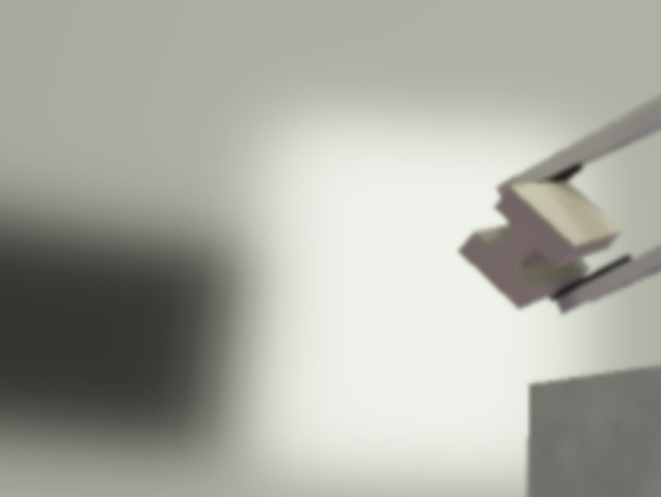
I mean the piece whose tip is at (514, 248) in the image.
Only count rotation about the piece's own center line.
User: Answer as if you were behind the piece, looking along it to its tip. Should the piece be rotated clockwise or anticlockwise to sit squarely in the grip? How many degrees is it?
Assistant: 20° anticlockwise

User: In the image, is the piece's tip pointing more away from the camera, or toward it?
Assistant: toward
